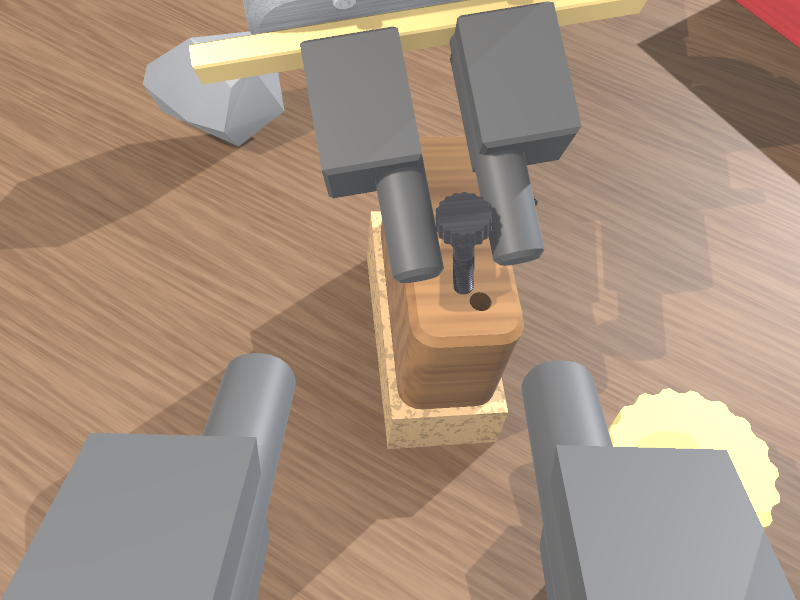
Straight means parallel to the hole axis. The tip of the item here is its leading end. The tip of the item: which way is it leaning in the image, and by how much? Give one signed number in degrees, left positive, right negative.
-10°

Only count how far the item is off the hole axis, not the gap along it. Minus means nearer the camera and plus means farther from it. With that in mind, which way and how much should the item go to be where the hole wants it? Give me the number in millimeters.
+1.7 mm

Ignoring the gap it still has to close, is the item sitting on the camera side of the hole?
Yes

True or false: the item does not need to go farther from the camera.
False

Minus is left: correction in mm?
5.0 mm

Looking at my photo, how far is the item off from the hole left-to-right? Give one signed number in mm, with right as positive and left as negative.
-5.0 mm
